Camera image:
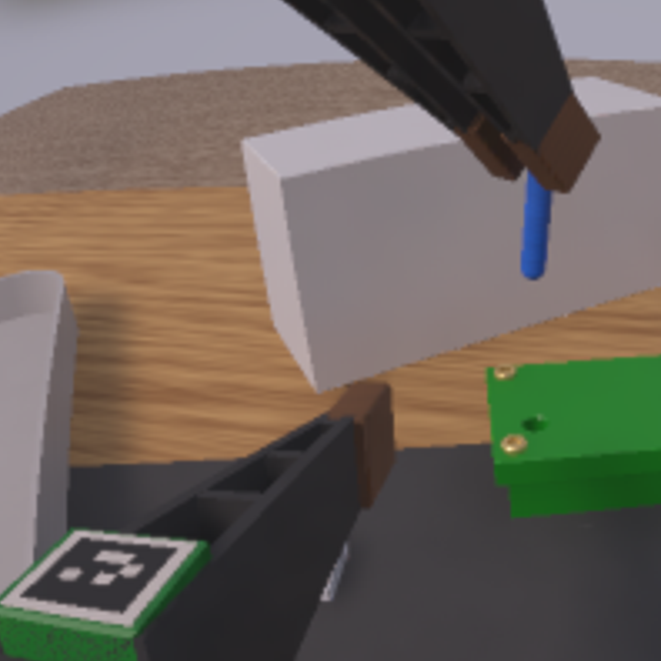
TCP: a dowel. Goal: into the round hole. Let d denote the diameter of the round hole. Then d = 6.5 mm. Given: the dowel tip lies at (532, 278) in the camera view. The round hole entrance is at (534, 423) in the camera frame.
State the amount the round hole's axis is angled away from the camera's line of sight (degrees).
54.4
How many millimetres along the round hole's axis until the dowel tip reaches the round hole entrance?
44.4 mm
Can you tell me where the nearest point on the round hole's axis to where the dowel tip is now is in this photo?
(529, 271)
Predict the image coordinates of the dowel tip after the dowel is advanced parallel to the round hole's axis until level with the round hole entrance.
(537, 433)
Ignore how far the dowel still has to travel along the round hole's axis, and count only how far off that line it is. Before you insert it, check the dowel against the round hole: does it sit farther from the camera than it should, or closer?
Closer
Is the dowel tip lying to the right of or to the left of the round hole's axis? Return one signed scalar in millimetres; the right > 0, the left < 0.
0.5
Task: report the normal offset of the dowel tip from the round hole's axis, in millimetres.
4.4
